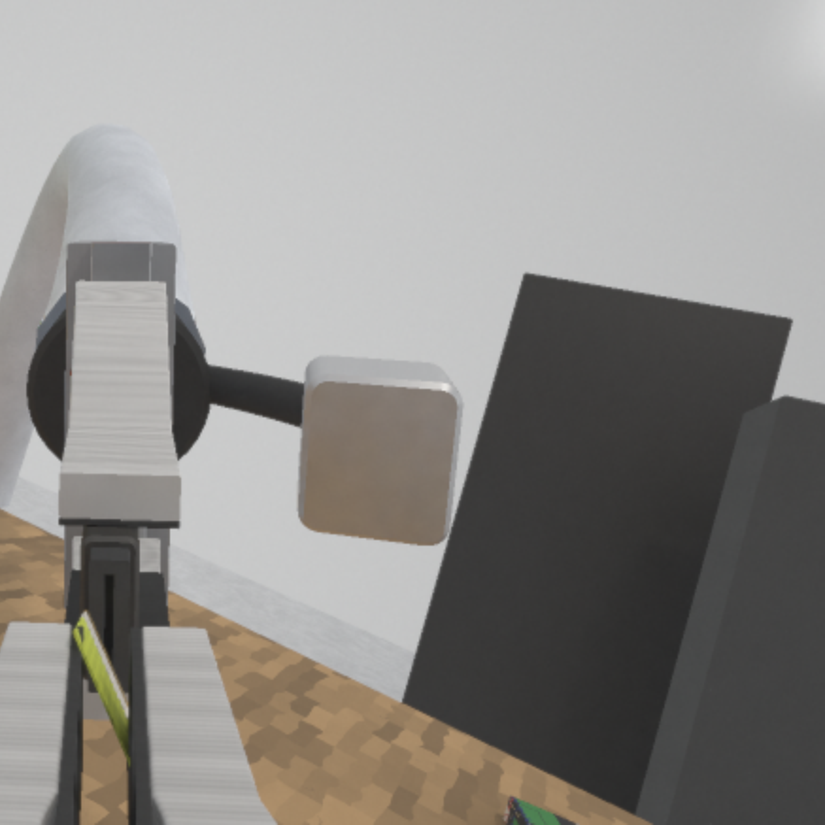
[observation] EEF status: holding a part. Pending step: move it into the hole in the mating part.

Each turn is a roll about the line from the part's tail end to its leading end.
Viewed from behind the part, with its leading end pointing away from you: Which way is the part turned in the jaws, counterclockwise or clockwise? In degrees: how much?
Counterclockwise, 26°
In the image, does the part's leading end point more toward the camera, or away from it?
Away
